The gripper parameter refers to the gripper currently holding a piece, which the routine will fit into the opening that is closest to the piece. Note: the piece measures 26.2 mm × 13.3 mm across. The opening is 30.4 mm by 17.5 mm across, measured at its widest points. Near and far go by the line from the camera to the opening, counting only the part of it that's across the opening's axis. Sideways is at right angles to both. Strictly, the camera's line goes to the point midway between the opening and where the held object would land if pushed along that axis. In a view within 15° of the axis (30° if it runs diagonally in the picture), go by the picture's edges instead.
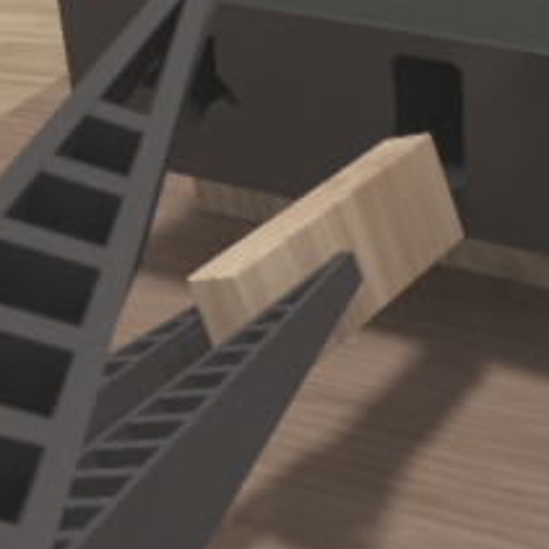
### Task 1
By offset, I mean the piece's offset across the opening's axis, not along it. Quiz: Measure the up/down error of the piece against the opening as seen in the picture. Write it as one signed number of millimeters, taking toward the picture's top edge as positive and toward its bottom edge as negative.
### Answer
-11 mm
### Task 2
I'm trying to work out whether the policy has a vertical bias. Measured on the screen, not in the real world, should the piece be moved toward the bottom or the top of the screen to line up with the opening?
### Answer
Top
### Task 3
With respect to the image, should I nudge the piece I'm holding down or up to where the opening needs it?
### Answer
up
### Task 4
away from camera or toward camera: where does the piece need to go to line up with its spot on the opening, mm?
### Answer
toward camera, 12 mm
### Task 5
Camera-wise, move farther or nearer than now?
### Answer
Nearer
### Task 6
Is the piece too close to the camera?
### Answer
No.
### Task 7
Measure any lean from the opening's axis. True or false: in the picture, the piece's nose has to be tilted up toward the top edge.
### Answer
True
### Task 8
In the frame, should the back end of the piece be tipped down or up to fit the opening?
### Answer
down
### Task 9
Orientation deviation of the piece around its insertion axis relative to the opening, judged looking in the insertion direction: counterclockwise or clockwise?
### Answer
counterclockwise
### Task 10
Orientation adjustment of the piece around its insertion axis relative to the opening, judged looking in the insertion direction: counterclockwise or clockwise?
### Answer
clockwise
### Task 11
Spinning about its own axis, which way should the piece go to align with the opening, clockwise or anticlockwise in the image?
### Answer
It should go clockwise.
